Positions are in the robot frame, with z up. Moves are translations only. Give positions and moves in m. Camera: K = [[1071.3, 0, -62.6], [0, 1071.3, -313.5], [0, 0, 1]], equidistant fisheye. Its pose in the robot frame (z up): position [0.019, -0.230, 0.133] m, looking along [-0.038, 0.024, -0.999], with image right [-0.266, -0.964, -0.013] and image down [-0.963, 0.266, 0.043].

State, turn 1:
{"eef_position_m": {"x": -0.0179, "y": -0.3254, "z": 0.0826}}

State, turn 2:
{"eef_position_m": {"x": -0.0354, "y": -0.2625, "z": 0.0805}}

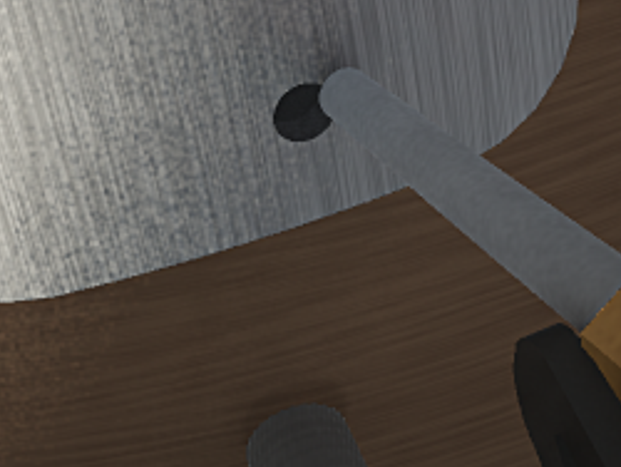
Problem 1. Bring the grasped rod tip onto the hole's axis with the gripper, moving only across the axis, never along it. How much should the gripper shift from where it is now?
{"x": -0.0009, "y": 0.0046, "z": 0.0000}
